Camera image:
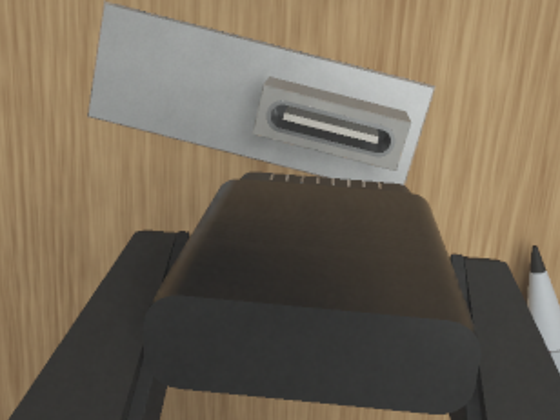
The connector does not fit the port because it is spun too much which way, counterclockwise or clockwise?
counterclockwise

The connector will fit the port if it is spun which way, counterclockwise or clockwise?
clockwise

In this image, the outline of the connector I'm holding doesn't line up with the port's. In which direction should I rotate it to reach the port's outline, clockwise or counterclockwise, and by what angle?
Clockwise, 10.2°.
